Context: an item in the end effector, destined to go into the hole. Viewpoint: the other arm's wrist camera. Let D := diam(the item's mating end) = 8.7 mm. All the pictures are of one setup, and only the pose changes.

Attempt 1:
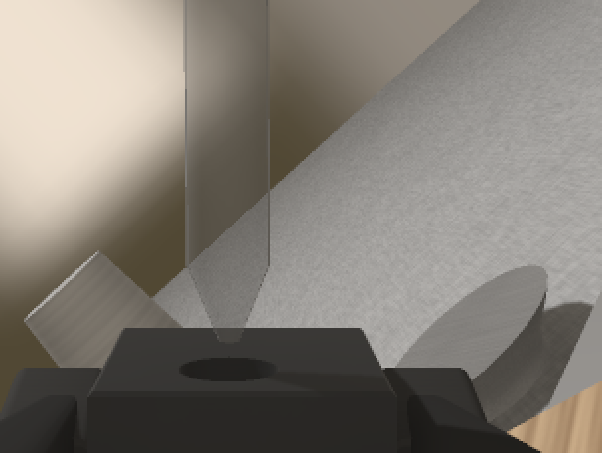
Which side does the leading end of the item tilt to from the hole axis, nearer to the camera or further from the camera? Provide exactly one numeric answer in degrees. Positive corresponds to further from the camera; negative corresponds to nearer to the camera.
0
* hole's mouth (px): (228, 368)
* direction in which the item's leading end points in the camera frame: [0.01, 1.00, 0.03]

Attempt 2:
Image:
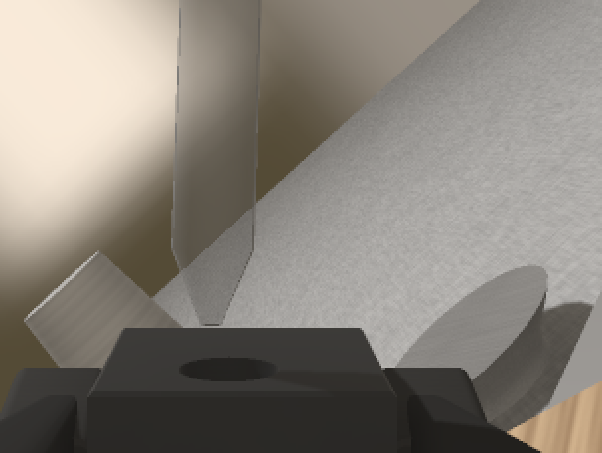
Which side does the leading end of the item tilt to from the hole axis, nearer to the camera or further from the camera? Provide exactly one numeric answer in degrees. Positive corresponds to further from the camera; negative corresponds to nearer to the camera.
-6
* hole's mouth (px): (228, 368)
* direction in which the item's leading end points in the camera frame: [-0.03, 1.00, -0.08]

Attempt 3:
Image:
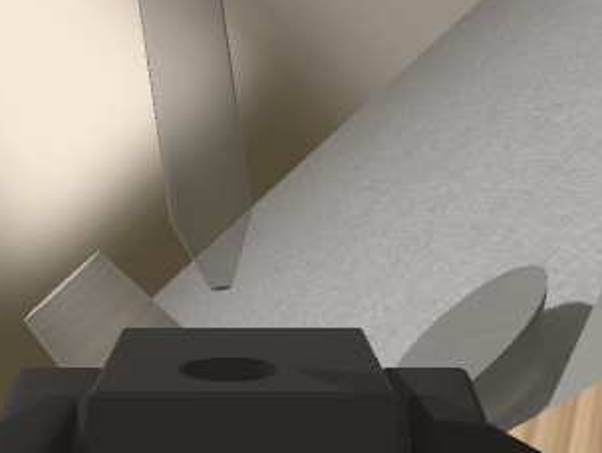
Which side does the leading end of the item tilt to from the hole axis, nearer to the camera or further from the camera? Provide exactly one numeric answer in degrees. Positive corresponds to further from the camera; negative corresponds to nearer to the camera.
3
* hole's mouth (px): (228, 368)
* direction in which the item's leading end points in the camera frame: [0.14, 0.99, 0.07]
